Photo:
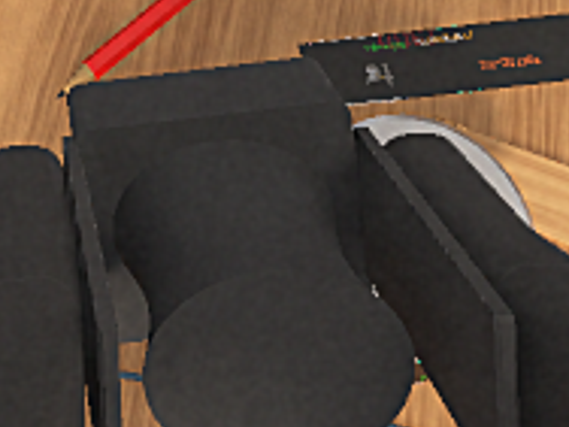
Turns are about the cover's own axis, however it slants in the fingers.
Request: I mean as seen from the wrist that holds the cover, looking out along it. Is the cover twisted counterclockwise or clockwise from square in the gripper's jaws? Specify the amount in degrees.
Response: 5.4° counterclockwise

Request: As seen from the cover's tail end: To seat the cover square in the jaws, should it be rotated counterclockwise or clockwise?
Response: clockwise

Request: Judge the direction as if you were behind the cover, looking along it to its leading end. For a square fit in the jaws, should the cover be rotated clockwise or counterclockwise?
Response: clockwise

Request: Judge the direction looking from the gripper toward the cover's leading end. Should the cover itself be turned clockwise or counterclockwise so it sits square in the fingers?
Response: clockwise
